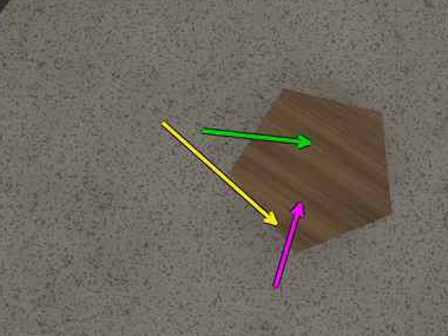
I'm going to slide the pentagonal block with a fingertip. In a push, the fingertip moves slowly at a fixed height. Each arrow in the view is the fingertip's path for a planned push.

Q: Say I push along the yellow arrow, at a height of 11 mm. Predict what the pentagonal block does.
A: It slides, and turns counterclockwise by about 45° (seen from above).
